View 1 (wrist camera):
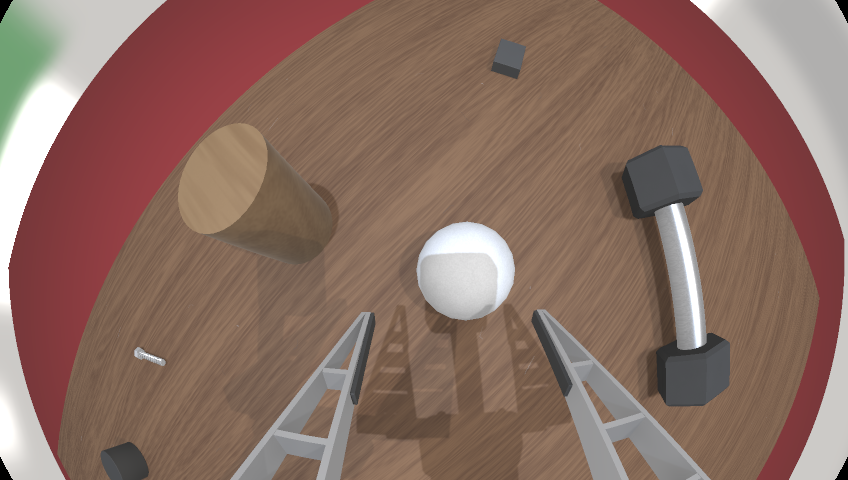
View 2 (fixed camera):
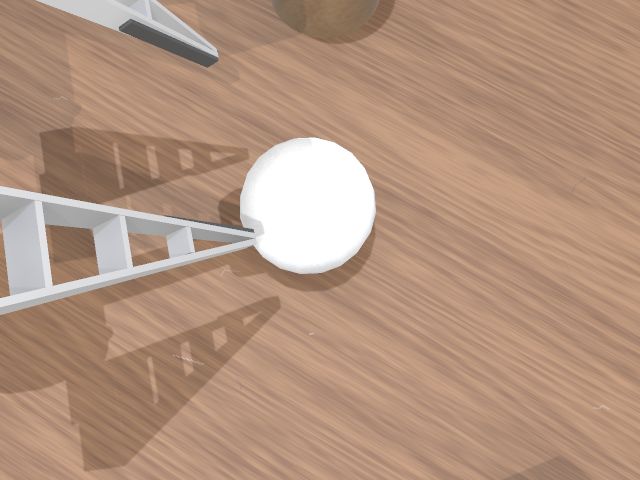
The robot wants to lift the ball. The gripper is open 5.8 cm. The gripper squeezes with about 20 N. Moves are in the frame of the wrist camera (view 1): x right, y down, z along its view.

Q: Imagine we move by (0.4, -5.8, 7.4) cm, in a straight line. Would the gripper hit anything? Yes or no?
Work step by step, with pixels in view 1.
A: Path of the gripper's tip: (455, 318) to (449, 189)
Height above the table: 7.4 cm to 1.4 cm
Nothing is in the way.
Answer: No

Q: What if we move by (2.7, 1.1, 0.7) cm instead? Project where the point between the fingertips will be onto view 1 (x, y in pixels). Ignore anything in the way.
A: (519, 336)

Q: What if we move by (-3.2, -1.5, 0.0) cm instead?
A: (365, 276)
